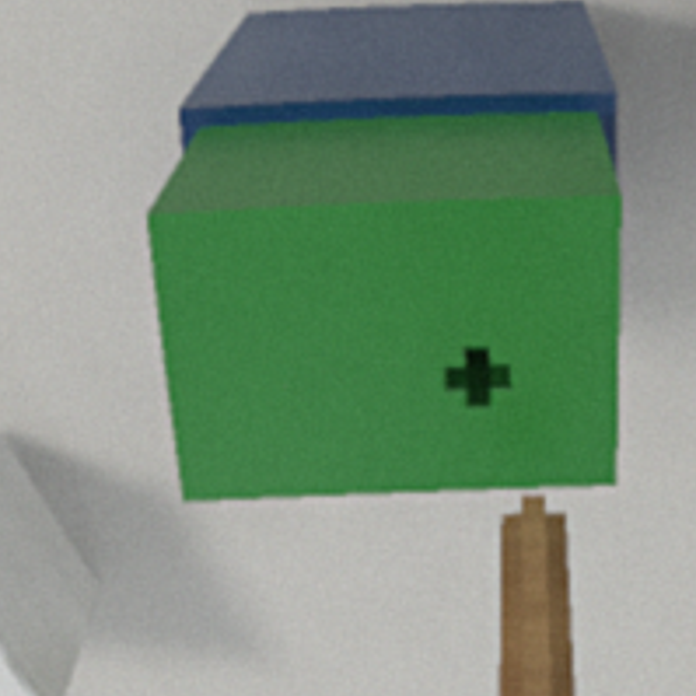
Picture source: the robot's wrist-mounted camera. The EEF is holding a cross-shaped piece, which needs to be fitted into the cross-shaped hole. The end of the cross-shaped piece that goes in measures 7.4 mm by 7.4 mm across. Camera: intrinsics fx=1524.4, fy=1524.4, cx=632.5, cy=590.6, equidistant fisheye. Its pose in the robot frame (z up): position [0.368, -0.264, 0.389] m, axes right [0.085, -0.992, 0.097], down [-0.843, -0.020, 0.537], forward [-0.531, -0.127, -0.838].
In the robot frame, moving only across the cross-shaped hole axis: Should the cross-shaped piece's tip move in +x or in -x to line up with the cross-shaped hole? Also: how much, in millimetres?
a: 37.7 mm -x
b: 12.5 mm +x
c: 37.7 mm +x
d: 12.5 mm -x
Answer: b
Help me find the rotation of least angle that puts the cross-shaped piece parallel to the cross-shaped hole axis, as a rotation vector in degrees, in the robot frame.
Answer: [2, 5, 0]
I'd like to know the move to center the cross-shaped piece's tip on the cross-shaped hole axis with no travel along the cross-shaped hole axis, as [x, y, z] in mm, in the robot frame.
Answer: [12.5, 6.7, 0.0]
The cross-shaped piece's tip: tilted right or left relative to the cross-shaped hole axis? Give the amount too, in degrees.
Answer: Right, 2.0°
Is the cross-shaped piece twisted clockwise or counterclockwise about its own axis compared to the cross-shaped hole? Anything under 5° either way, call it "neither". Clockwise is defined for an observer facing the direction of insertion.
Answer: neither
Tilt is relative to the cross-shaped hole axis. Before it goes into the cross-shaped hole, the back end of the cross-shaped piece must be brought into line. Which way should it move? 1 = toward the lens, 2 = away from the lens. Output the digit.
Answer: 1
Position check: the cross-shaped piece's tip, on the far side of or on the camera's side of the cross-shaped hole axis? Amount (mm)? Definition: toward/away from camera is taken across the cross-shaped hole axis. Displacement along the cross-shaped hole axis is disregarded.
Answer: Far side, 13.1 mm
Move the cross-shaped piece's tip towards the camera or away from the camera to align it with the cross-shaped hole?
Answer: Towards
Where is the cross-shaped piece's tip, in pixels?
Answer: [534, 522]
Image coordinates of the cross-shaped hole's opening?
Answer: [478, 378]
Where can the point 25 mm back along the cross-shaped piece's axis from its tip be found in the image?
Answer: [536, 662]
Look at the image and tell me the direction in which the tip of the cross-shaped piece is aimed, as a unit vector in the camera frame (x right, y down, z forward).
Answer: [-0.06, -0.60, 0.80]
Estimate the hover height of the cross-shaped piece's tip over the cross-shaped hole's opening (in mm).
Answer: 11.6 mm
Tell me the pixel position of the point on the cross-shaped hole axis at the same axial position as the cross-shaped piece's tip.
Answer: [479, 422]
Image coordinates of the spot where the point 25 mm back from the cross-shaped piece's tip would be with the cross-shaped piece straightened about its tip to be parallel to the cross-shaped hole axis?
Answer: [544, 646]
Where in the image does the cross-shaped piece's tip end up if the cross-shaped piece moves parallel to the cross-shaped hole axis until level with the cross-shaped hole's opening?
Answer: [530, 474]
